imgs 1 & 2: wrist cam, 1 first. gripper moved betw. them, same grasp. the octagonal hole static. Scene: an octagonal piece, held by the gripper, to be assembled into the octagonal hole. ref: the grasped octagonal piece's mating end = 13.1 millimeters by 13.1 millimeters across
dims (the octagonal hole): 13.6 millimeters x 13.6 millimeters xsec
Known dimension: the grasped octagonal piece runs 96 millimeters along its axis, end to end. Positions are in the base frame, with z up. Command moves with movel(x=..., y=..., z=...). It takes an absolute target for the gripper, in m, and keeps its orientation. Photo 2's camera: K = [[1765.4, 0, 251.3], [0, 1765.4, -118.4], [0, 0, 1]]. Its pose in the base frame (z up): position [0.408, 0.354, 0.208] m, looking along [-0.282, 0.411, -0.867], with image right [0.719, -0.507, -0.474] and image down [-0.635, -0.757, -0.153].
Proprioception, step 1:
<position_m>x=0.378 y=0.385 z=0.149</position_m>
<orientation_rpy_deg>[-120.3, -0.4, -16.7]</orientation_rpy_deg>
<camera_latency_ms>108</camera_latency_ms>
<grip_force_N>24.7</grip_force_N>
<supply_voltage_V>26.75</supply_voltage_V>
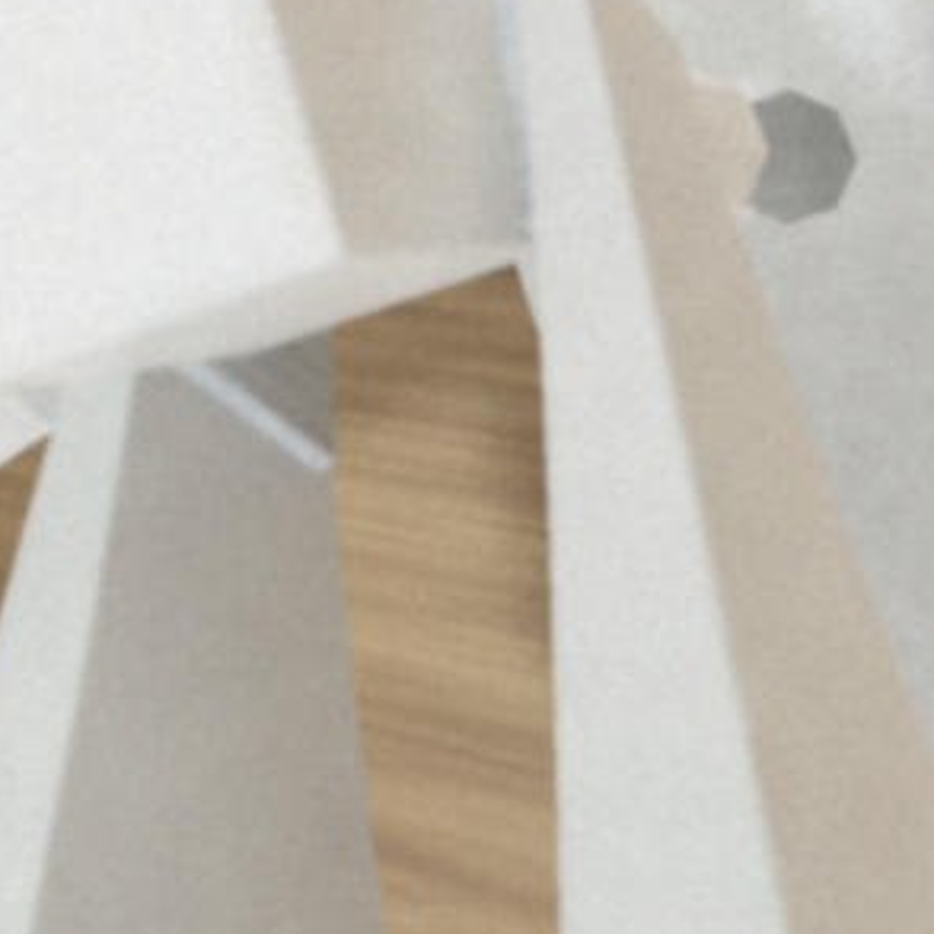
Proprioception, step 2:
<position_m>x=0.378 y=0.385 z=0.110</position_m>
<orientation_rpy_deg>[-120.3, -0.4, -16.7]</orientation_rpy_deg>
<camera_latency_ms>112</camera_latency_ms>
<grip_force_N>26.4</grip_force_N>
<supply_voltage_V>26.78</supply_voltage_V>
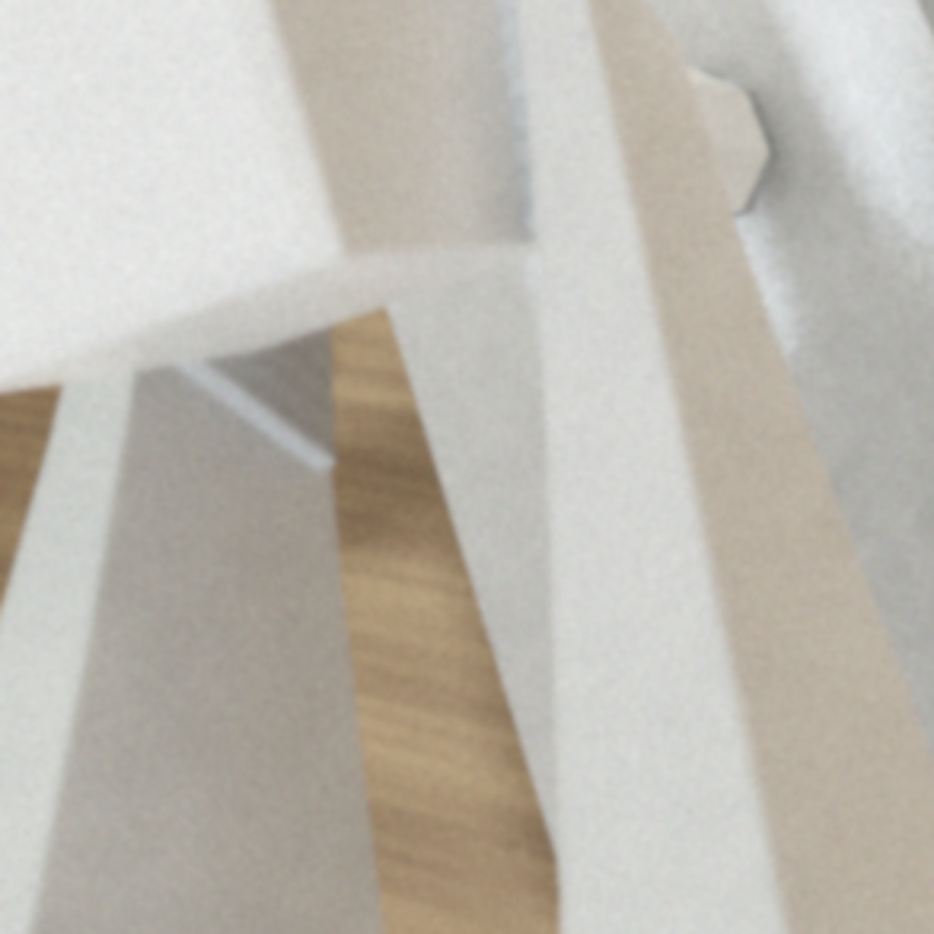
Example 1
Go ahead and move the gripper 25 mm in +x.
movel(x=0.403, y=0.385, z=0.110)

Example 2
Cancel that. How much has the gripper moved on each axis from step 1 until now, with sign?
x=0.000 y=0.000 z=-0.039

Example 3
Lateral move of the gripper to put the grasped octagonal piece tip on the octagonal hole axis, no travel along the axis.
movel(x=0.378, y=0.385, z=0.110)
